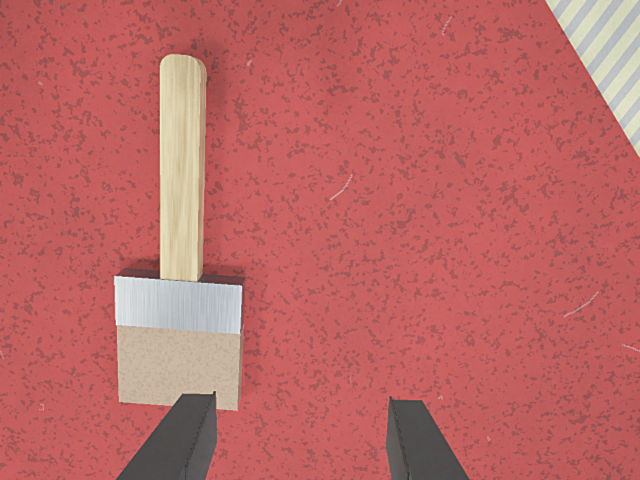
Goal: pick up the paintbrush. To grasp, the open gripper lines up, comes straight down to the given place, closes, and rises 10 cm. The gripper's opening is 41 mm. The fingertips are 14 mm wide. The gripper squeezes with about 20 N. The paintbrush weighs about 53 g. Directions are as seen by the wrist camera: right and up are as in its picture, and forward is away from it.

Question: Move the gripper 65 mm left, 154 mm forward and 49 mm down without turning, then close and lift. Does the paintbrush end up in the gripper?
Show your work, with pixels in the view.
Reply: Open fingertips: (155, 409) and (230, 411)
Their height above the table: 7 mm
Way in: a finger hits the paintbrush at (229, 409).
Answer: No

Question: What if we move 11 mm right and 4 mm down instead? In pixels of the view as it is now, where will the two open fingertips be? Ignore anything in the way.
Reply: (264, 435) and (434, 439)

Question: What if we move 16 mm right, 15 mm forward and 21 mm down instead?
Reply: (285, 474) and (437, 479)

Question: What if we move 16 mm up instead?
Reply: (216, 349) and (387, 354)

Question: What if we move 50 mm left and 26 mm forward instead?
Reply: (60, 386) and (201, 390)

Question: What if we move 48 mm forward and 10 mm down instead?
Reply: (245, 397) and (368, 400)

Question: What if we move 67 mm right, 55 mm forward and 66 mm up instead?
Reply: (441, 173) and (558, 177)
